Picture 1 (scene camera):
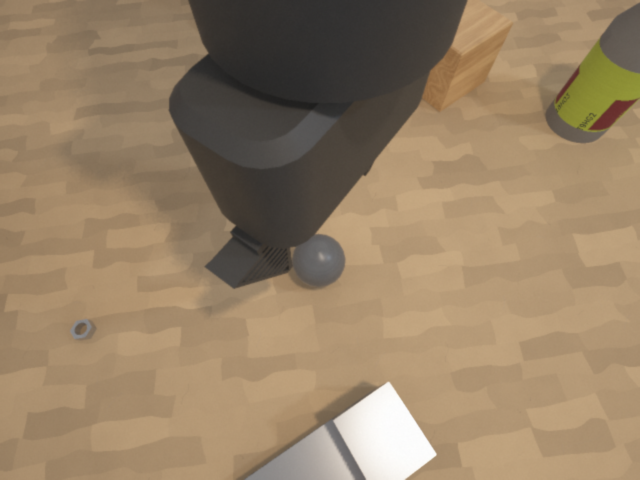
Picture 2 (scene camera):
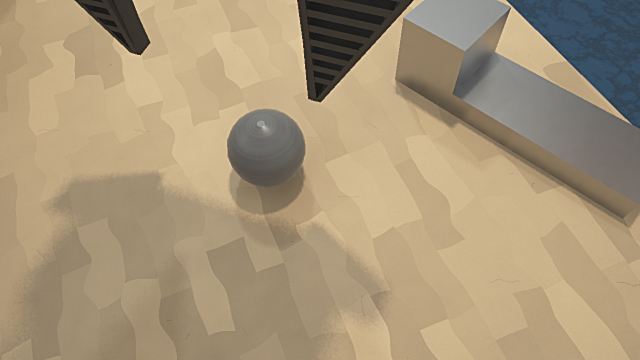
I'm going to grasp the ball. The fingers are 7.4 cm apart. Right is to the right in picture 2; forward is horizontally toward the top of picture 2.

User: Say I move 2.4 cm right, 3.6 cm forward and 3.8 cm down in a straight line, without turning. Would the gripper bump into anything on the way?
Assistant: No.
